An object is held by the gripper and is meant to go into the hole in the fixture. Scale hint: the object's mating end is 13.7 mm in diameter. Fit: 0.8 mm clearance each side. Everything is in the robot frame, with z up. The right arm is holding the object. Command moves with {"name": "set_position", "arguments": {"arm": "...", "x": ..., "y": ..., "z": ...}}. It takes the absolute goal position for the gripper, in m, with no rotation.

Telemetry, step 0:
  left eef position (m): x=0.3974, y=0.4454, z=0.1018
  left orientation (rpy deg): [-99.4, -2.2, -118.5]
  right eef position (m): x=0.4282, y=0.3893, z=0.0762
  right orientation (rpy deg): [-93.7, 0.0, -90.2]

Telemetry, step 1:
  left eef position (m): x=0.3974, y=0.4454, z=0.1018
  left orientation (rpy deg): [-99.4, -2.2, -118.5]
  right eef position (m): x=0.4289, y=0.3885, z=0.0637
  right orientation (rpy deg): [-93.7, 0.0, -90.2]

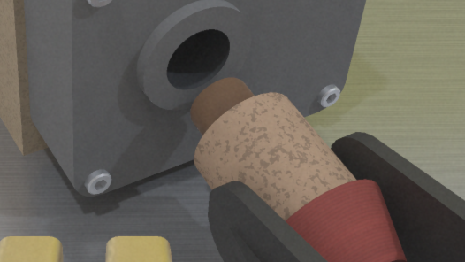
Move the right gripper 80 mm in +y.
{"name": "set_position", "arguments": {"arm": "right", "x": 0.4289, "y": 0.4685, "z": 0.0637}}
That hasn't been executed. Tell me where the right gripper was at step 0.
x=0.4282, y=0.3893, z=0.0762
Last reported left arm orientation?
[-99.4, -2.2, -118.5]
